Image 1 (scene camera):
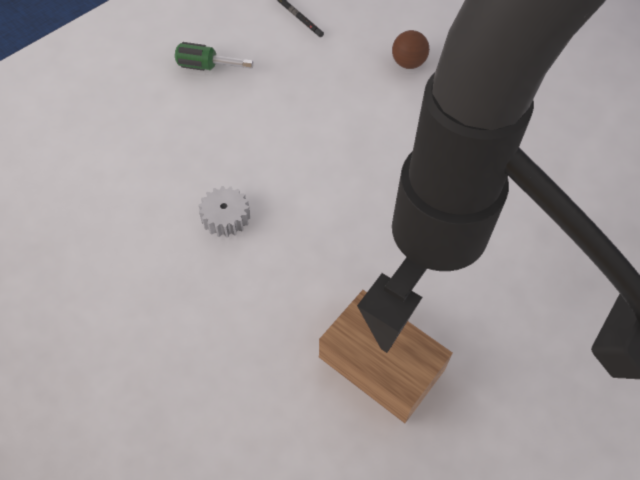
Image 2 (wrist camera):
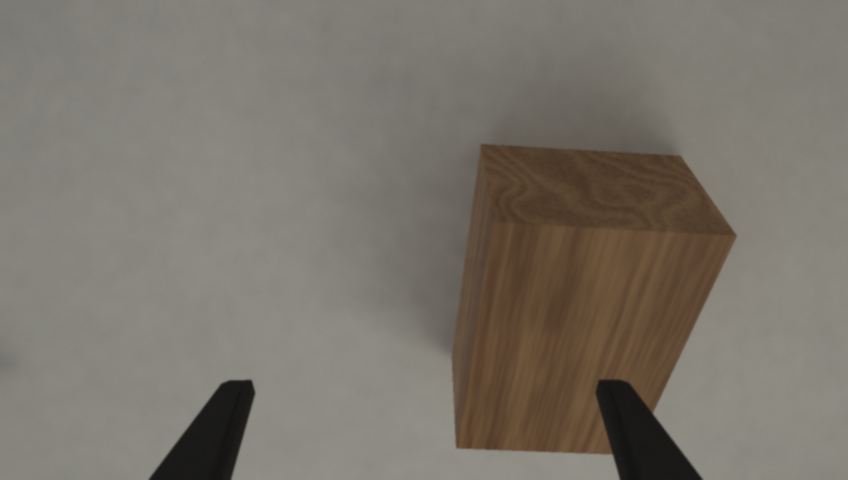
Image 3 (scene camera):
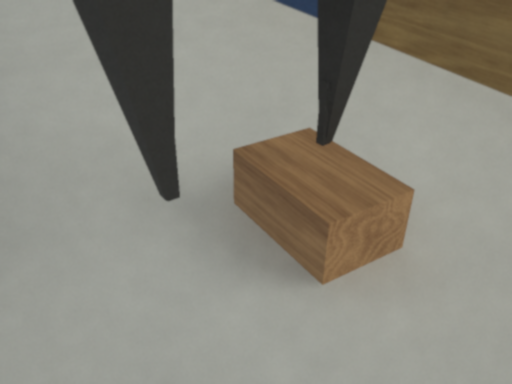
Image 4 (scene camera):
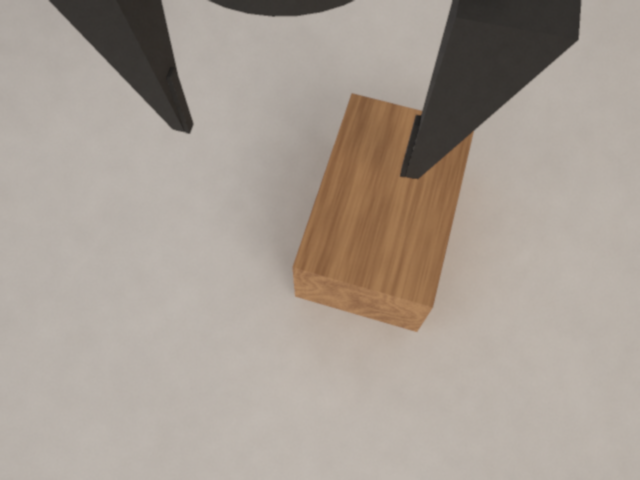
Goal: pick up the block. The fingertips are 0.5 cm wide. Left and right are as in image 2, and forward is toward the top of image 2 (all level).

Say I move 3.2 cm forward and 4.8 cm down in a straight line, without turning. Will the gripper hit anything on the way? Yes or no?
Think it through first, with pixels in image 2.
Path of the gripper's tip: (425, 385) to (423, 175)
Height above the table: 4.9 cm to 0.1 cm
After 1.5 cm, a finger hits the block at (596, 333).
Answer: Yes
